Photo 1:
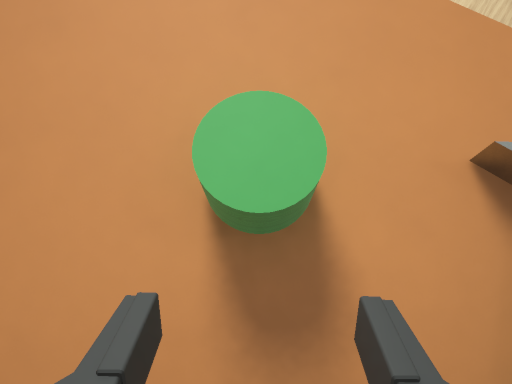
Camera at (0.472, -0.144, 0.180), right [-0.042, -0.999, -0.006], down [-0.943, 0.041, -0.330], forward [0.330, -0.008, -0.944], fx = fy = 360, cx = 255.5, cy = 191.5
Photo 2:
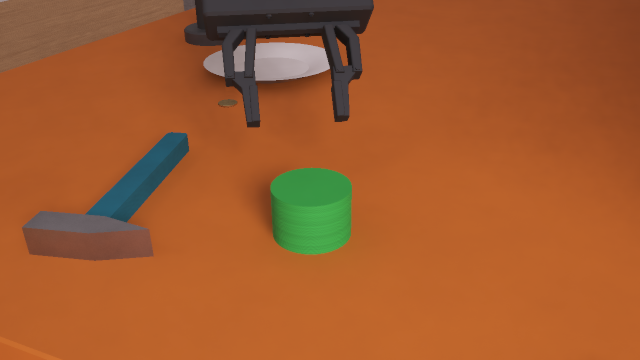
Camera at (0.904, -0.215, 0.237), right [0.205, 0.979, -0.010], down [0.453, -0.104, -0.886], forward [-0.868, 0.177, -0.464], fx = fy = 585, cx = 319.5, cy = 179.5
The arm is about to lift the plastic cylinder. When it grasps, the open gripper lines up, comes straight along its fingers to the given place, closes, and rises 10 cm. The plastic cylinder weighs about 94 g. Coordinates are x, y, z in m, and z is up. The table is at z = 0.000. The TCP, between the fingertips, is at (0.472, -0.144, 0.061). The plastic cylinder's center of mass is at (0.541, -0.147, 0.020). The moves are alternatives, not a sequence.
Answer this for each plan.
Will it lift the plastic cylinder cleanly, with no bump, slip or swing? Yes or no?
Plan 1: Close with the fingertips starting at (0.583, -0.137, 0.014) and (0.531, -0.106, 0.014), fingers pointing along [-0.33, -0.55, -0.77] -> No
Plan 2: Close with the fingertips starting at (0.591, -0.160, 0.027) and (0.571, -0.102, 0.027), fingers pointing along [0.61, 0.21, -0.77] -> No
